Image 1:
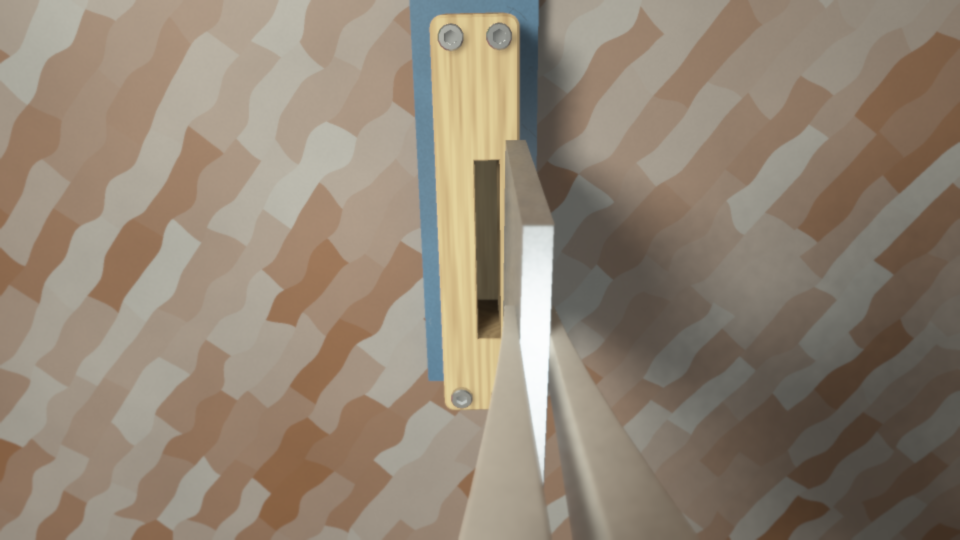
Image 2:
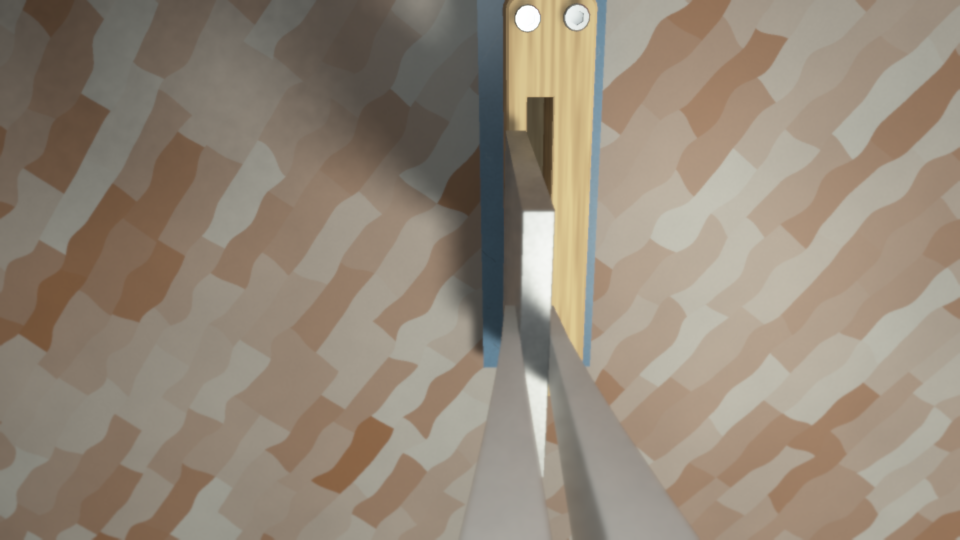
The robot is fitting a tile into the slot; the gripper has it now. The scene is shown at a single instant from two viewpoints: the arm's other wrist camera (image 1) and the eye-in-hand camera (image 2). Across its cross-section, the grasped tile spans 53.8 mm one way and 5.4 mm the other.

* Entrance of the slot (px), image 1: [488, 254]
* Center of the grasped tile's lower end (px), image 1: [513, 234]
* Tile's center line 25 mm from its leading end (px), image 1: [518, 265]
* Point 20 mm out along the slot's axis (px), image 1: [489, 279]
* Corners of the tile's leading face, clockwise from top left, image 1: [505, 139], [525, 139], [521, 319], [502, 319]
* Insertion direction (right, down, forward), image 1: [-0.01, -0.36, 0.93]
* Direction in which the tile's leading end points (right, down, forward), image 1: [0.00, -0.36, 0.93]
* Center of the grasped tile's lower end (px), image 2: [513, 225]
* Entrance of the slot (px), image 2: [538, 196]
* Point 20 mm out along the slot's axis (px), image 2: [544, 217]
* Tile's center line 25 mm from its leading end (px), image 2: [518, 256]
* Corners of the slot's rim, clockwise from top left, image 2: [526, 97], [553, 96], [549, 286], [525, 286]
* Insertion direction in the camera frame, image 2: [0.01, -0.37, 0.93]
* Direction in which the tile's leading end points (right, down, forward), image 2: [0.00, -0.36, 0.93]
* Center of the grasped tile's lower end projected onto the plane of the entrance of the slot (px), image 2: [513, 221]
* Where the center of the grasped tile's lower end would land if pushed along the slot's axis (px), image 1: [512, 229]
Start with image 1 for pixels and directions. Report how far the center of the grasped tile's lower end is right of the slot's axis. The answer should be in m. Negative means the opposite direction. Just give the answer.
0.008
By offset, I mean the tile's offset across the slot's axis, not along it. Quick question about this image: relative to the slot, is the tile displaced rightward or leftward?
It's displaced rightward.
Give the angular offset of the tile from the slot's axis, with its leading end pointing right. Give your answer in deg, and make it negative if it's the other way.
0
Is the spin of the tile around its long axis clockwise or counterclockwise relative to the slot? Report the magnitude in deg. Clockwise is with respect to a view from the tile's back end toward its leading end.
1° clockwise
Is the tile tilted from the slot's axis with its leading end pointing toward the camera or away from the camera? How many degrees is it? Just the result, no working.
0°
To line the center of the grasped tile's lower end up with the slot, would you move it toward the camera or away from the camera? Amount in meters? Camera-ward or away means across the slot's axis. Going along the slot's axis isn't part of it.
0.006 m away
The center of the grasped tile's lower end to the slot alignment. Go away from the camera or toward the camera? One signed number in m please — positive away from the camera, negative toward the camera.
0.006
